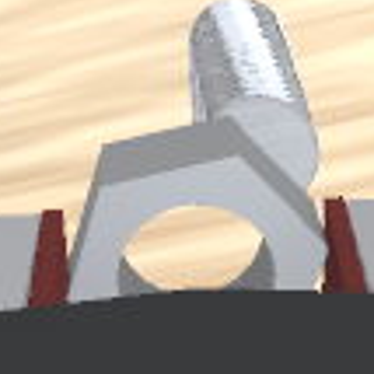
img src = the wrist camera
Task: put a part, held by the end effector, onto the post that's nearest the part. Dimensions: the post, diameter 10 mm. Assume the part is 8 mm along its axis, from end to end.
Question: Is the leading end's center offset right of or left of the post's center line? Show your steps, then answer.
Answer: Leading end at [190, 228], post at [257, 158]
Gap along the axis ≈ 6.1 mm
Pushed straight on, it lands at [189, 196]
Its miss has a component of 71.8 px left
Scale that way ≈ 12.91 px/mm
Offset = 71.8 / 12.91 = 5.6 mm
So: Left
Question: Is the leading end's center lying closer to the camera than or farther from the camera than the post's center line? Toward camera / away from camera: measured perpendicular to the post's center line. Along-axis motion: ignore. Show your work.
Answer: Leading end at [190, 228], post at [257, 158]
Gap along the axis ≈ 6.1 mm
Pushed straight on, it lands at [189, 196]
Its miss has a component of 31.5 px farther from the camera
Scale that way ≈ 12.01 px/mm
Offset = 31.5 / 12.01 = 2.6 mm
So: Farther
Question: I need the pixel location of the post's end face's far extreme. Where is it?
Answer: [262, 214]
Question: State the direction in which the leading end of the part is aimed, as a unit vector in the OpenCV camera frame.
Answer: [-0.07, -0.39, 0.92]
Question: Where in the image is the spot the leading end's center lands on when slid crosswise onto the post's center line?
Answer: [262, 187]
